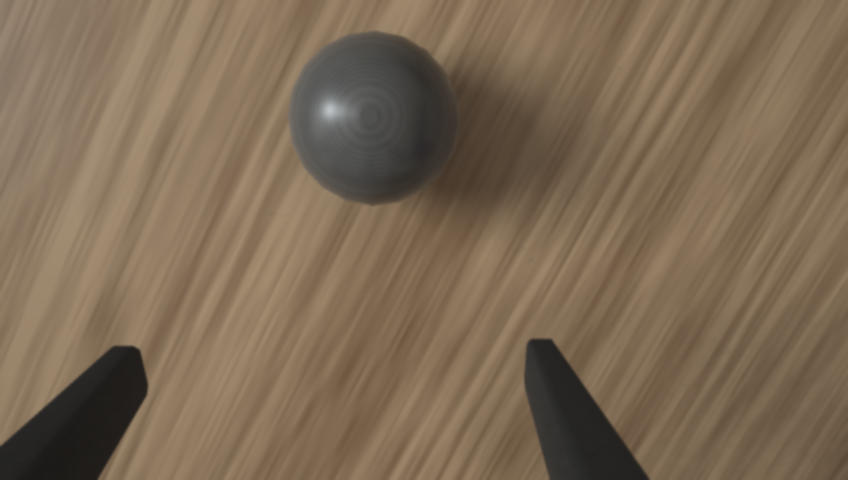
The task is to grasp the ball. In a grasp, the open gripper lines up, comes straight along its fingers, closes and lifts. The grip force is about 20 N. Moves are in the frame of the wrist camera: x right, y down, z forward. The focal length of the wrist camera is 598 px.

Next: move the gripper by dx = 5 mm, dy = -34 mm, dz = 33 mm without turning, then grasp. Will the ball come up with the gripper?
No
